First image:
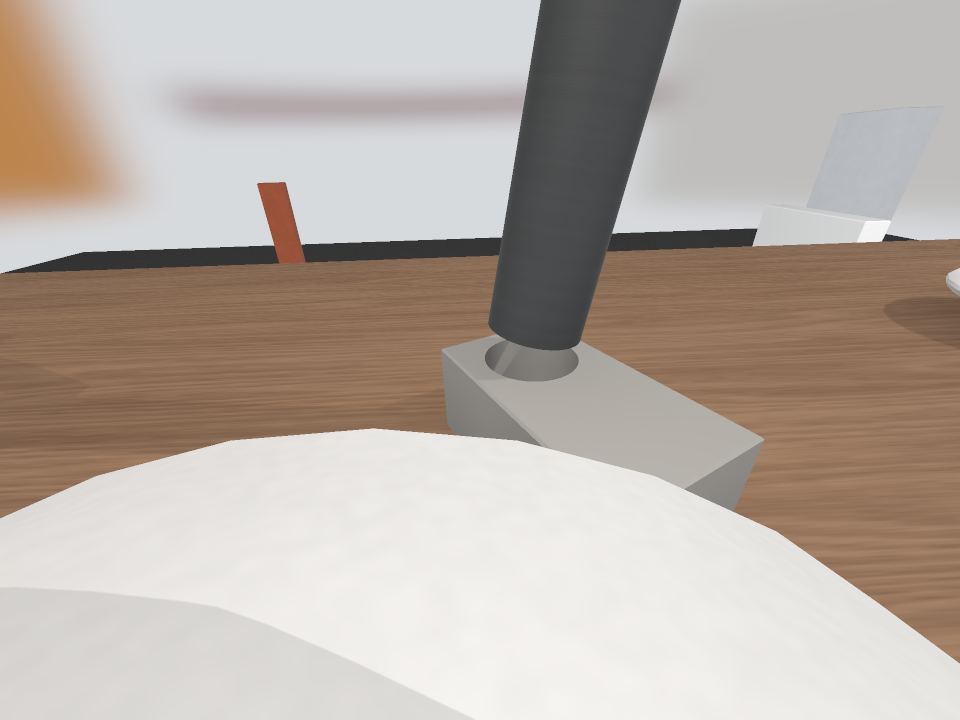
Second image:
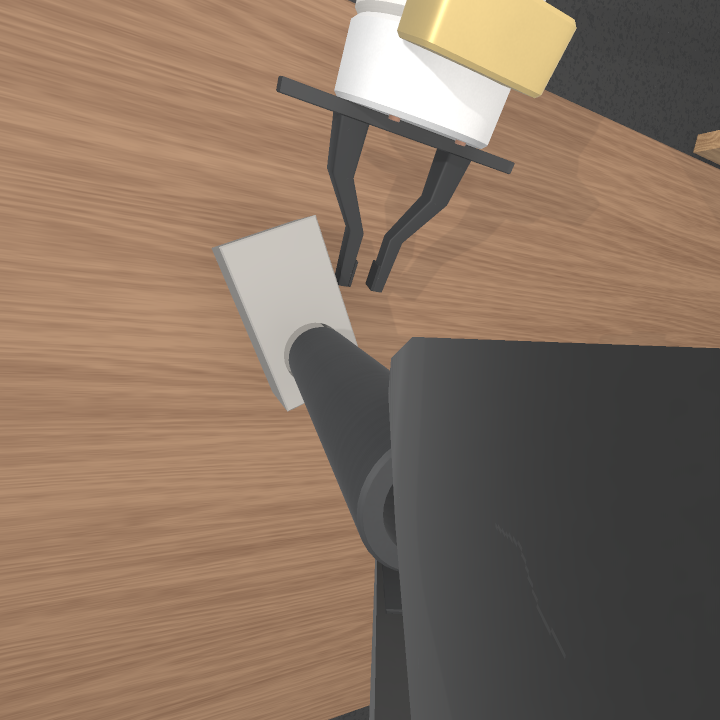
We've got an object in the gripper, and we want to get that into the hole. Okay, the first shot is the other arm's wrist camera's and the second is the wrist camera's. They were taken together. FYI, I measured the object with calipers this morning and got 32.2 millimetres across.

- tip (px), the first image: (534,328)
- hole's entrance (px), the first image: (531,357)
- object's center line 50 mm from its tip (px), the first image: (570,168)
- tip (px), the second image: (320,358)
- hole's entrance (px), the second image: (314,353)
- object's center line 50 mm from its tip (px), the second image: (341,385)
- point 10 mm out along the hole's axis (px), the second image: (320,357)
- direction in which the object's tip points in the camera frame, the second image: [-0.26, -0.22, 0.94]
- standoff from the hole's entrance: 11.2 mm
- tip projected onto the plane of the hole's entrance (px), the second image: (313,353)
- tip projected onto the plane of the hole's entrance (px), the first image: (532,356)

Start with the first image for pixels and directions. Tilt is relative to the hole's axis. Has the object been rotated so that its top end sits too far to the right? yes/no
yes

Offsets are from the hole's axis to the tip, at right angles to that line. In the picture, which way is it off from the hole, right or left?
right

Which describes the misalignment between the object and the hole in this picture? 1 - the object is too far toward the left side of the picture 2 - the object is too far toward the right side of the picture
2

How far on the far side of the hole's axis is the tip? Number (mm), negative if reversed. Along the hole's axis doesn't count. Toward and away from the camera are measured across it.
0.1

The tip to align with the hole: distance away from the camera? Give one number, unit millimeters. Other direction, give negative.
-0.1

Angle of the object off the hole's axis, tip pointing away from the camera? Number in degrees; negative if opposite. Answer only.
-2
